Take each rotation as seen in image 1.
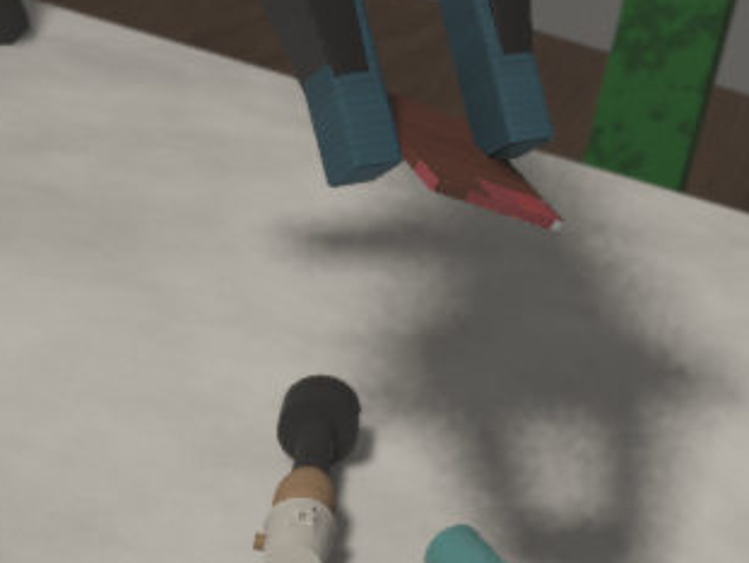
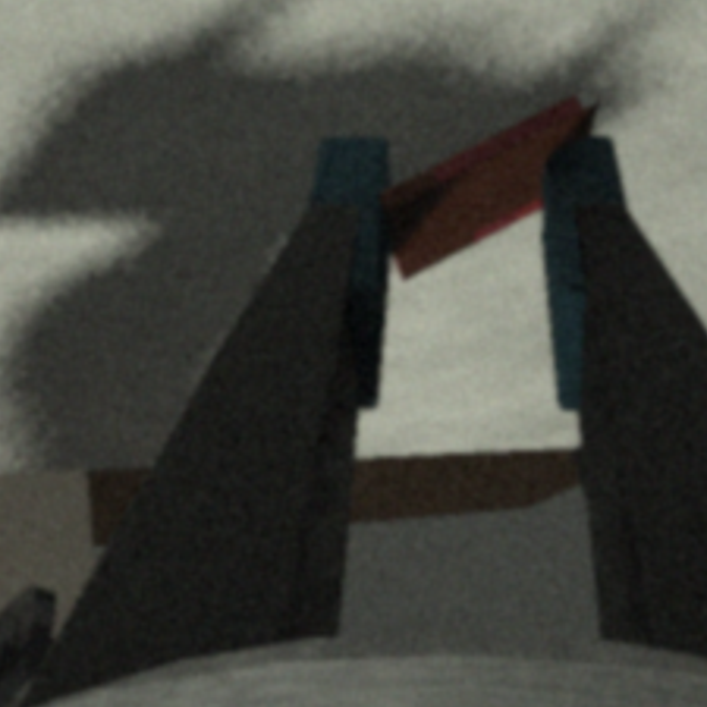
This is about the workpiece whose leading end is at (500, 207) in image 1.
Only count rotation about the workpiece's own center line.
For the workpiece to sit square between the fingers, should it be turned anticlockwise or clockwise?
Anticlockwise
